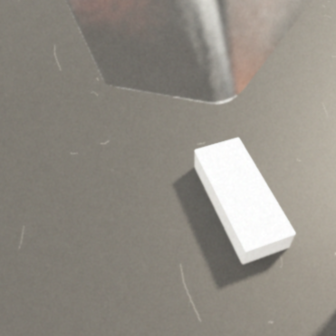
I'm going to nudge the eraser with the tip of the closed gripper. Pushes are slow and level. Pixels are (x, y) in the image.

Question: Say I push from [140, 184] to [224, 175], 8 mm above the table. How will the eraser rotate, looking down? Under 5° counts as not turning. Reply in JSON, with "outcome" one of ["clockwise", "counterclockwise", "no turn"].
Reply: {"outcome": "clockwise"}
